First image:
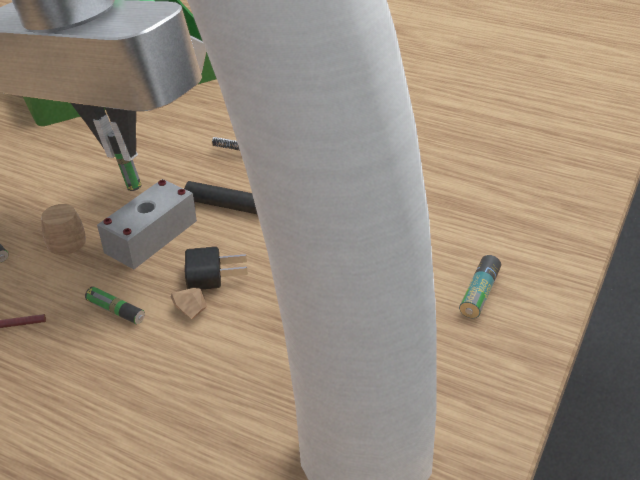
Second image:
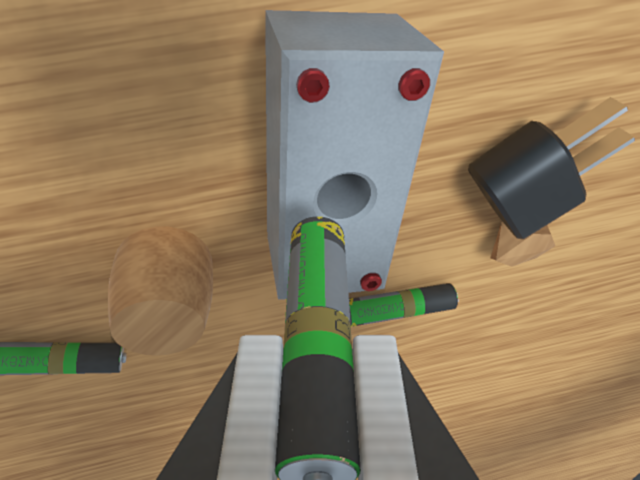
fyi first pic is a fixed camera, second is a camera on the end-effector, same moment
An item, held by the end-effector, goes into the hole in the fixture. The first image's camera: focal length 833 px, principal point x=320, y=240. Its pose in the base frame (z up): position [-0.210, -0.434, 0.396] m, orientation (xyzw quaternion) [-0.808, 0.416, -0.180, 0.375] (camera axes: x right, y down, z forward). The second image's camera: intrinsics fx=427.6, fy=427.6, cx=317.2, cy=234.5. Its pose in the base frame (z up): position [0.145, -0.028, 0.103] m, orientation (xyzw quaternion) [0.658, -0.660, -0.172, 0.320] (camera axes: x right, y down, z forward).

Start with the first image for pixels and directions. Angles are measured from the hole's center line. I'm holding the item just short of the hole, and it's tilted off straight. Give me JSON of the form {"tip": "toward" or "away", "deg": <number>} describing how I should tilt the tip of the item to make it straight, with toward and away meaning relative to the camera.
{"tip": "away", "deg": 8}

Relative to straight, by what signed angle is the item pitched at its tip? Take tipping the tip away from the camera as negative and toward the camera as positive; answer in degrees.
+8°

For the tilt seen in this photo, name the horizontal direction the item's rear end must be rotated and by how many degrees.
Right, 8°

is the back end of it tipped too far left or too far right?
left

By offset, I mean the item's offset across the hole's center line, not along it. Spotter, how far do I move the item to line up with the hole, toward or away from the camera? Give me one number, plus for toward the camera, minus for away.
+7.8 mm

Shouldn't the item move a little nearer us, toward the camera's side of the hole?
Yes
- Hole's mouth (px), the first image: x=145, y=206
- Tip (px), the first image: x=134, y=187
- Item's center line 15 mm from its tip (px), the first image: x=128, y=169
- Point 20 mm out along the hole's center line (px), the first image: x=141, y=184
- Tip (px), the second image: x=317, y=235
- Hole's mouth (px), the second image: x=345, y=200
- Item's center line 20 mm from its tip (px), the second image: x=317, y=316
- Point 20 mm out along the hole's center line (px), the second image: x=370, y=261
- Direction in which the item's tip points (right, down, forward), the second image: [0.00, -0.66, 0.75]
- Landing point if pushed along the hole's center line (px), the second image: x=306, y=198
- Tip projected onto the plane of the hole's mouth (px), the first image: x=137, y=201

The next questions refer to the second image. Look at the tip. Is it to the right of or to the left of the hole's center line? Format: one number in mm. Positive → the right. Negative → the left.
-8.1
